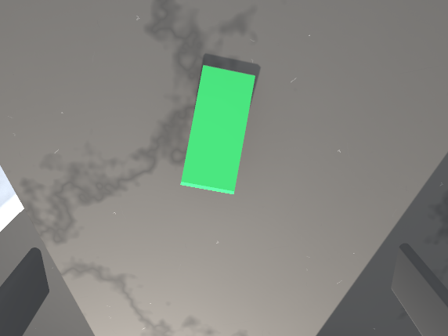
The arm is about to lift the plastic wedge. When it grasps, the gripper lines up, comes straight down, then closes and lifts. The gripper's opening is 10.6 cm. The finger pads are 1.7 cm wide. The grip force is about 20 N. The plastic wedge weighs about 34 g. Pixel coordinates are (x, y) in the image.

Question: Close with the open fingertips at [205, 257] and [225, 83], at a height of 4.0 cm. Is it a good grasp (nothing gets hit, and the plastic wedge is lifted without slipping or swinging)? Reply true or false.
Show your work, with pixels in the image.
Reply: Way in: clear.
Between the pads: nothing. They close 0.9 cm short of it.
Answer: false
